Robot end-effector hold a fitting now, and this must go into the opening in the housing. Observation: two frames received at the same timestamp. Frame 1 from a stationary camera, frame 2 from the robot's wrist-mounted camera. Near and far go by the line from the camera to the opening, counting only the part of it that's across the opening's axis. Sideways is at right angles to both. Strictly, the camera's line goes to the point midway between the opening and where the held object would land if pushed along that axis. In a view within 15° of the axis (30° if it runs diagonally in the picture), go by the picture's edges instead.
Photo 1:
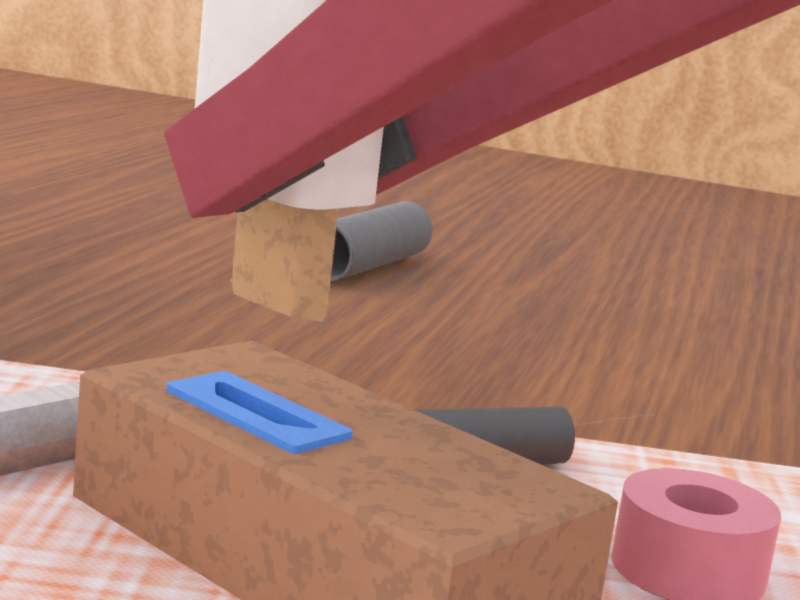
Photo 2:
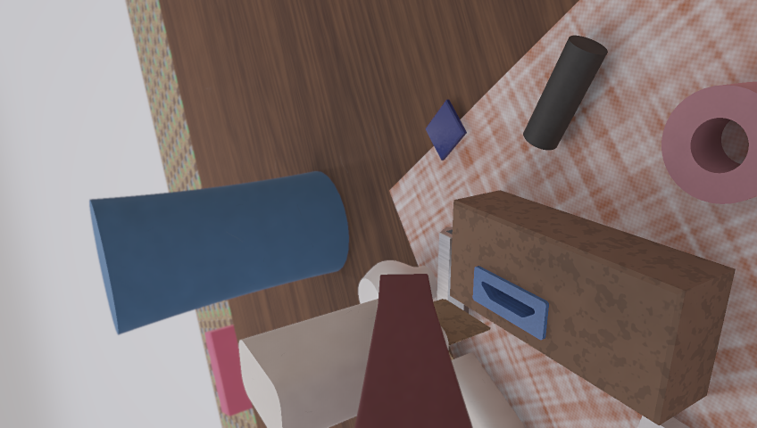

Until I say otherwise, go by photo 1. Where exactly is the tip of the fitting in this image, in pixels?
(269, 304)
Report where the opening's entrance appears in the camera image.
(257, 406)
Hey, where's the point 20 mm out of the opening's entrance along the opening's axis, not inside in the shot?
(268, 294)
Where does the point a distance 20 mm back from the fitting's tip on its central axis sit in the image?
(281, 187)
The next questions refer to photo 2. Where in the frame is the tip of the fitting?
(466, 317)
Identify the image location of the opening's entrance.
(506, 301)
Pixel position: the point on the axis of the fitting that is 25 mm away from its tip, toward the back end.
(403, 339)
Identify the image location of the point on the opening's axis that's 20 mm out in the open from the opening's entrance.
(461, 317)
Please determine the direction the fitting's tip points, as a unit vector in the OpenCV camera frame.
[0.85, -0.18, 0.50]
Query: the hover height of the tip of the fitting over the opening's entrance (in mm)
18
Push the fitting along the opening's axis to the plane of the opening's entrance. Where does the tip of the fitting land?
(507, 302)
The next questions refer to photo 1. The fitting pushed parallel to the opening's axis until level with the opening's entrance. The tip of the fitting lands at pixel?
(259, 407)
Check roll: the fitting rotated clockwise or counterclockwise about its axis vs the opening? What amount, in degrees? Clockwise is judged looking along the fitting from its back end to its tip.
0°
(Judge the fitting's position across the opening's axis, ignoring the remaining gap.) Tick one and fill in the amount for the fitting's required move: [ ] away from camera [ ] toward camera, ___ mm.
Away from camera, 1 mm
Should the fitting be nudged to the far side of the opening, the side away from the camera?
Yes
